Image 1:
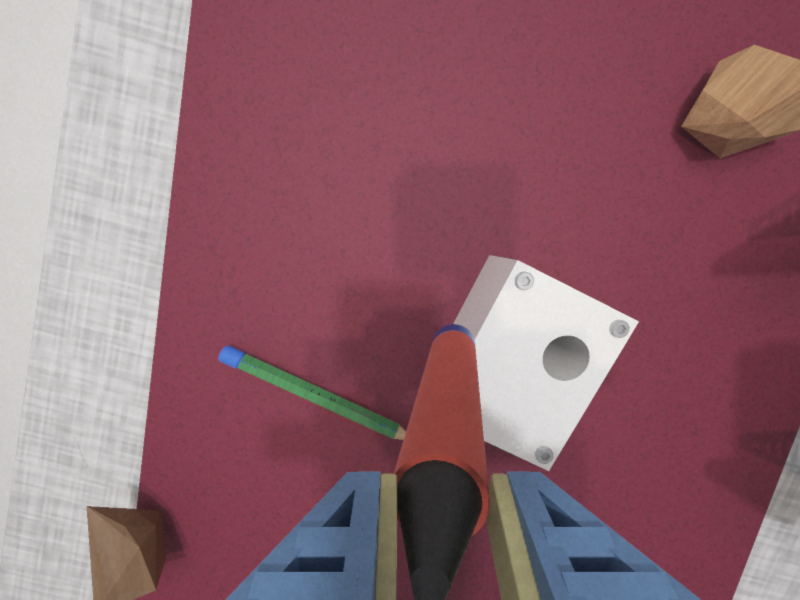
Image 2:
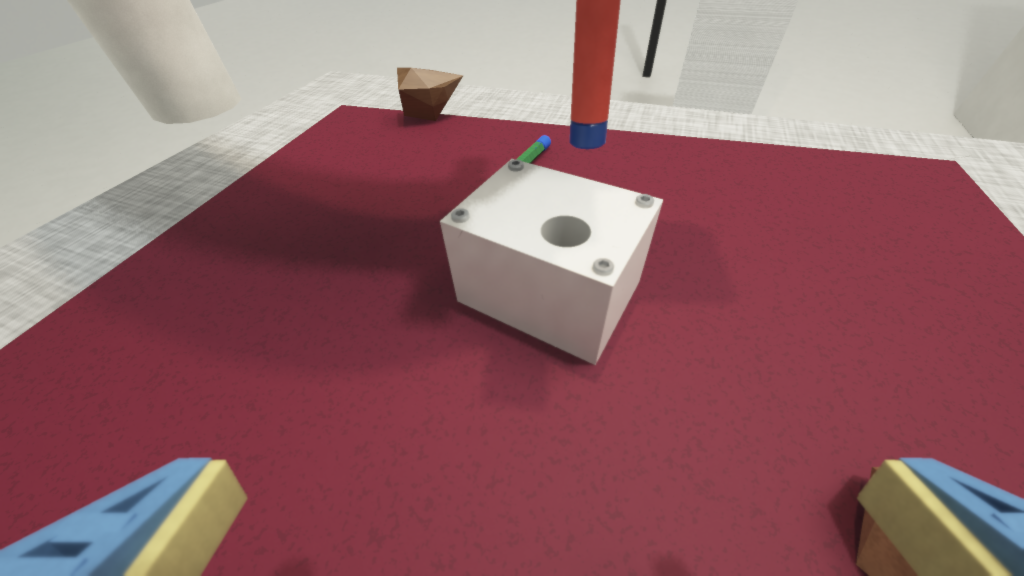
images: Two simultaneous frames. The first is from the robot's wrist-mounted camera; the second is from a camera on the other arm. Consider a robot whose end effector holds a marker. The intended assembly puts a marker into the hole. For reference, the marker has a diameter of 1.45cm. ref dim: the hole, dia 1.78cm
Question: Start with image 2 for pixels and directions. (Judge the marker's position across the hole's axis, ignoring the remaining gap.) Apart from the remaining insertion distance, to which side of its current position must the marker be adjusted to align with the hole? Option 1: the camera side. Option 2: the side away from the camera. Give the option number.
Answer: 1

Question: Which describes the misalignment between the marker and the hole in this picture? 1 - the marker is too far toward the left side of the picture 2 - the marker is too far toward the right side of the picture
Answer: 2

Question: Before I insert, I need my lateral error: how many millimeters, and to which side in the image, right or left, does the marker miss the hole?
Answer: 4.9 mm, right

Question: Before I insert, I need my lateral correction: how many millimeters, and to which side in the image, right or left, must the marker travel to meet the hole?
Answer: 4.9 mm, left

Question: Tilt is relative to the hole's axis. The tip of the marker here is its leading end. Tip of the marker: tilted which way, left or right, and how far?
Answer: 1.7° to the right

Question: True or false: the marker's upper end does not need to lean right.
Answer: false

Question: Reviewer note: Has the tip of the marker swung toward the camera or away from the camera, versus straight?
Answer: The tip has swung 9.2° toward the camera.

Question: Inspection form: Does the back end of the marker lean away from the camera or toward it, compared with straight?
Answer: The back end leans 9.2° away from the camera.
